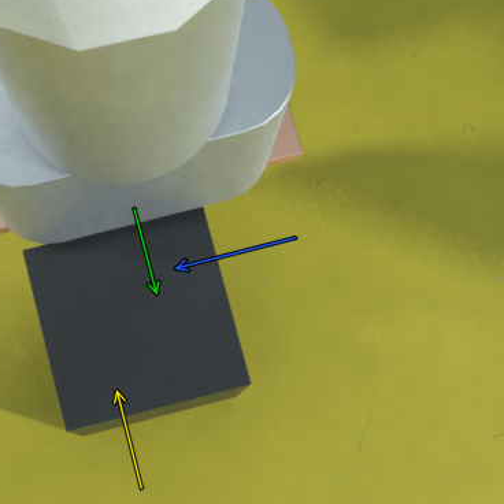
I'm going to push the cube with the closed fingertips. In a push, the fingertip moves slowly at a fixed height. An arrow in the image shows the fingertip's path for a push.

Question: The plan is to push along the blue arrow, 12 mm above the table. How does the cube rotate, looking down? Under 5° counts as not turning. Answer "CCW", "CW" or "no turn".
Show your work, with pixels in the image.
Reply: The push goes from [295, 237] to [176, 268].
In the image, it goes mostly left.
The center of mass is at [138, 329]. Projected to the push's height, it's at [139, 336].
The push's line passes above the center of mass.
Pushing left, above the center of mass, turns it counterclockwise.
Answer: CCW
